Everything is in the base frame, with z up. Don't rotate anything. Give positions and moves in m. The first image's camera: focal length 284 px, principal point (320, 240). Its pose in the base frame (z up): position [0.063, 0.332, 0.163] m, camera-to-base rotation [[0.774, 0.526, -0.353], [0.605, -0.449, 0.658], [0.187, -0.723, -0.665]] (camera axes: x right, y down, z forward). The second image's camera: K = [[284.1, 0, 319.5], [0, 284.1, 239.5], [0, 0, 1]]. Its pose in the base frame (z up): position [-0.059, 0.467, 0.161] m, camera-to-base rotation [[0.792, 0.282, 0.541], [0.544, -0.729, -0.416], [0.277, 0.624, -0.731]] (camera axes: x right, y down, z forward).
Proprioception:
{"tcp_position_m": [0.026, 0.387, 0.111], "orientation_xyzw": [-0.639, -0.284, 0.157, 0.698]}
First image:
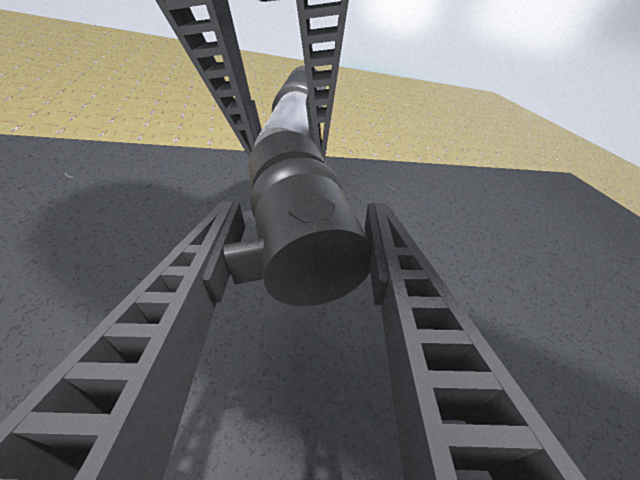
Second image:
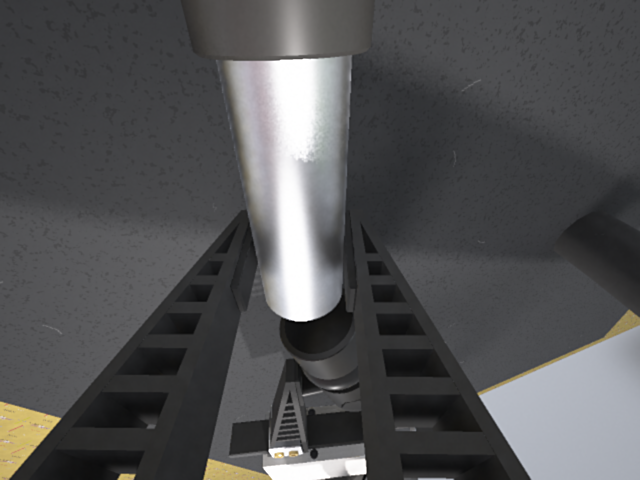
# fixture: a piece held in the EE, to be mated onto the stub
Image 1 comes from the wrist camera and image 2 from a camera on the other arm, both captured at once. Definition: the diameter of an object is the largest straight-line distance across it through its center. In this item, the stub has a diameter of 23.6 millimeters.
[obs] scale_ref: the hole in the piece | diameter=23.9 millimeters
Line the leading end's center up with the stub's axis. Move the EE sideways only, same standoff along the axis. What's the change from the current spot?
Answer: [-0.003, -0.002, -0.002]
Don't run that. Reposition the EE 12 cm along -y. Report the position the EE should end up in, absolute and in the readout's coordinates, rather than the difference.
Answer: [0.026, 0.267, 0.111]
